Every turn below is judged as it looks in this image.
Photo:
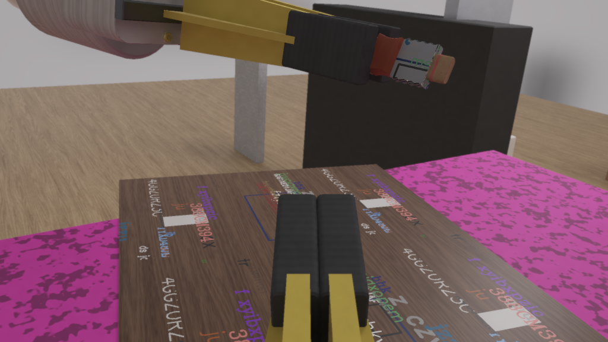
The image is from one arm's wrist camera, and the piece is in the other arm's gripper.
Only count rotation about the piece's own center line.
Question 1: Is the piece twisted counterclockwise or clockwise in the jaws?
clockwise

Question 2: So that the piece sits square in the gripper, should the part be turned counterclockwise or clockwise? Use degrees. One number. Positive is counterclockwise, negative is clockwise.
+20
